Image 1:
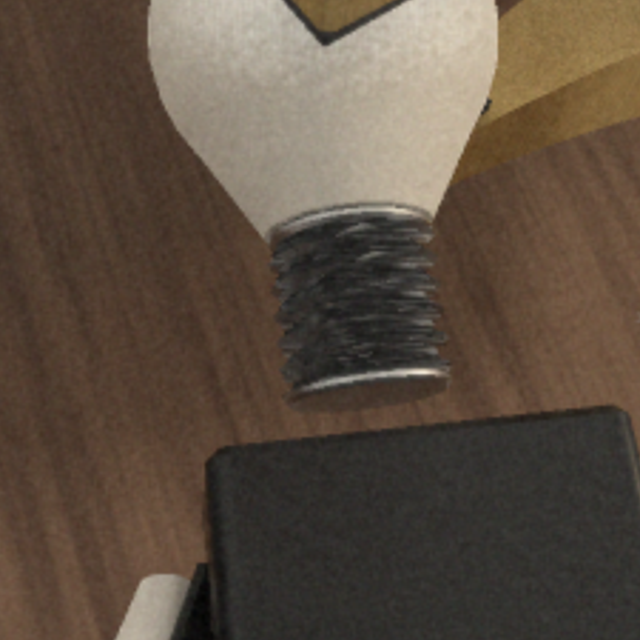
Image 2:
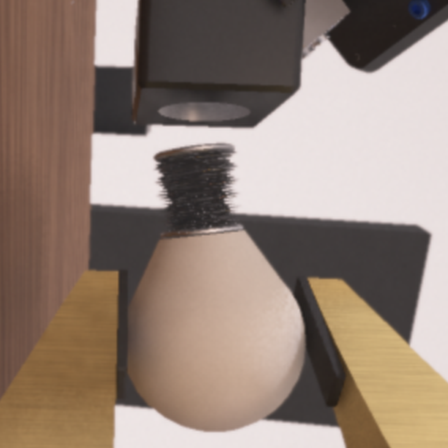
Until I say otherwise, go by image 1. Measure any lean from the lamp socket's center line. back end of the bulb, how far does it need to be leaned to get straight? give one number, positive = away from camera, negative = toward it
+8°
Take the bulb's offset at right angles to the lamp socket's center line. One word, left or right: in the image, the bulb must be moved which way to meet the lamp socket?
right
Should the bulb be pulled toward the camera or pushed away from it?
pulled
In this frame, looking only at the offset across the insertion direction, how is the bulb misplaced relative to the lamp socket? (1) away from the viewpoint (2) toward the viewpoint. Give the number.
1
